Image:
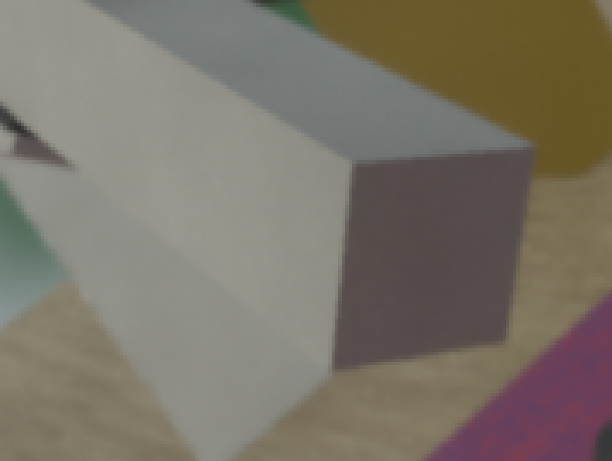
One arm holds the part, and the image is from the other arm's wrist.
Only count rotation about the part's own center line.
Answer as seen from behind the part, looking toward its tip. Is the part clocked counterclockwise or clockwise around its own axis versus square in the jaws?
clockwise

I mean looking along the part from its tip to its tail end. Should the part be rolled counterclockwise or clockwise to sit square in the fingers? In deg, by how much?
clockwise, 17°

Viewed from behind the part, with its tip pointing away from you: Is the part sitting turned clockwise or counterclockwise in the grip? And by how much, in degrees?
clockwise, 17°

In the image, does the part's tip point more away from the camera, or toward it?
toward
